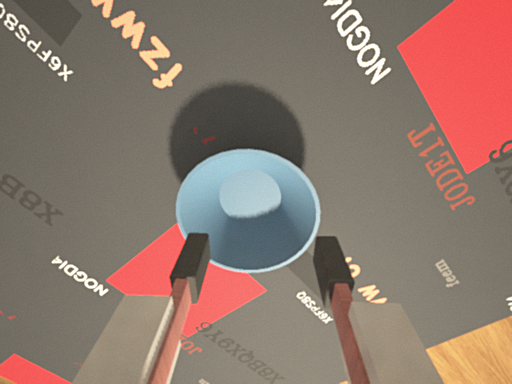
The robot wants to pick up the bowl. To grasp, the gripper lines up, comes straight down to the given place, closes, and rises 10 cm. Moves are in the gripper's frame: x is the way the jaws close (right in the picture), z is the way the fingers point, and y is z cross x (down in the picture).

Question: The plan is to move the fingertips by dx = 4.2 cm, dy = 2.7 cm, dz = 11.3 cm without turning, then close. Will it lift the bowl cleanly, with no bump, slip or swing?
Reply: No.

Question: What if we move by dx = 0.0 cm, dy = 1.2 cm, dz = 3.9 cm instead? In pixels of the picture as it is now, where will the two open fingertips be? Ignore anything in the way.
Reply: [223, 221] and [301, 223]

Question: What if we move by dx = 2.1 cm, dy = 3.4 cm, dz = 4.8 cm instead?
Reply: [257, 242] and [328, 244]

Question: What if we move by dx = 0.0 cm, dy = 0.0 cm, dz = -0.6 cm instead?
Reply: [207, 255] and [316, 258]

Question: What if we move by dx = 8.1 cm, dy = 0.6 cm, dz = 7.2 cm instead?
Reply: [342, 192] and [410, 193]
